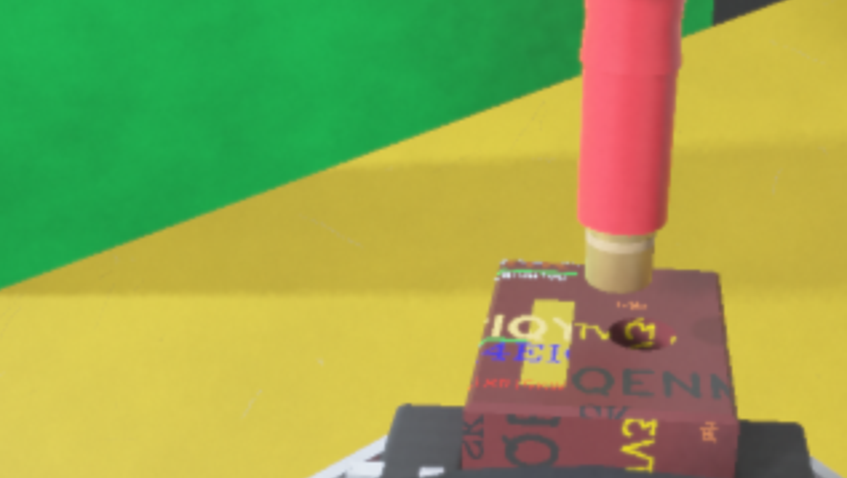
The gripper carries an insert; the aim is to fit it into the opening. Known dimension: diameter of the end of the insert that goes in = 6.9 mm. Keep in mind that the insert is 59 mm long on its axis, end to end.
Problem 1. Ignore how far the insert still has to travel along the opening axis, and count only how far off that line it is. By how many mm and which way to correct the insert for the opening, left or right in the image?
2.7 mm right

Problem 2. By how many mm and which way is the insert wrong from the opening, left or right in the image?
2.7 mm left

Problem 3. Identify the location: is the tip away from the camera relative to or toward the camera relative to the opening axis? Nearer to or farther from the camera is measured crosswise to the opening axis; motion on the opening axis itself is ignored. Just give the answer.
Away

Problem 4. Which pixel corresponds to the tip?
(618, 279)

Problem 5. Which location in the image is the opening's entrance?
(641, 333)

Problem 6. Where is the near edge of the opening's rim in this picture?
(641, 350)

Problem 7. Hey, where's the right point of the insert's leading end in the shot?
(651, 281)

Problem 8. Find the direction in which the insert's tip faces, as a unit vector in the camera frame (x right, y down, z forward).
[-0.07, 0.93, 0.37]

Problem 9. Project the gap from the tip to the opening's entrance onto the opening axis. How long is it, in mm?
5.5 mm

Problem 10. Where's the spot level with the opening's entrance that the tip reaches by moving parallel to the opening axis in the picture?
(615, 326)

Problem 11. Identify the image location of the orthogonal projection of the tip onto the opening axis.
(645, 286)
